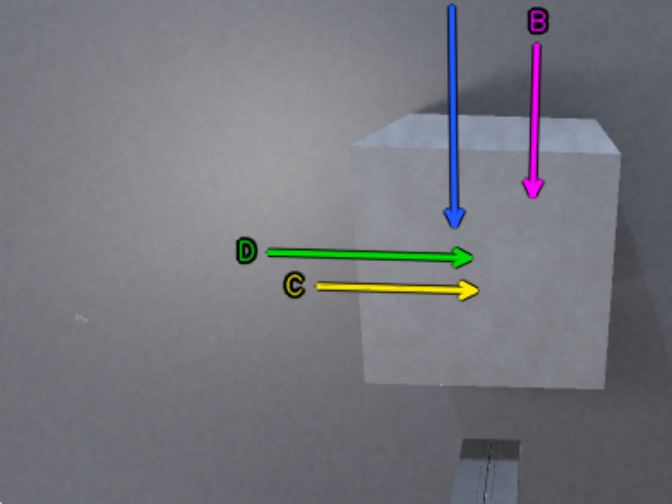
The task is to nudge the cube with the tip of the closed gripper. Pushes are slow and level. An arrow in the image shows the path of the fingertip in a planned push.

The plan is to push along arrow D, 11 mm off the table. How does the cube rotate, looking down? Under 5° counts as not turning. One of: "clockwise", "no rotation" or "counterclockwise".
counterclockwise
